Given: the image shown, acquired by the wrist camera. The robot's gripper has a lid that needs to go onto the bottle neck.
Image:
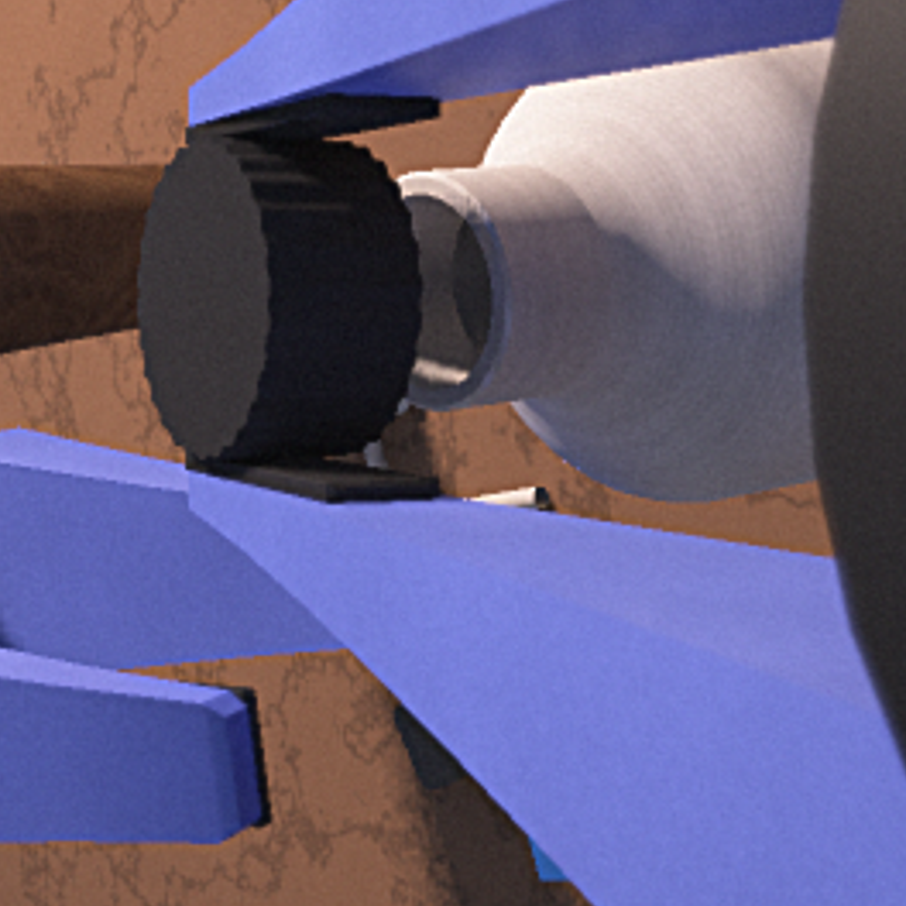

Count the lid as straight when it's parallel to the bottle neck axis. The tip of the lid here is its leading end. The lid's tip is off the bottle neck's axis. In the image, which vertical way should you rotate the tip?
Up

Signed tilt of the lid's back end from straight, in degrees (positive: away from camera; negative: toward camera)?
+8°

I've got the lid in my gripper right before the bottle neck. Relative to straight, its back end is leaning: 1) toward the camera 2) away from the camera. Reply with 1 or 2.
2

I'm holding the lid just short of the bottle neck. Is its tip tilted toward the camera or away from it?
Toward the camera.
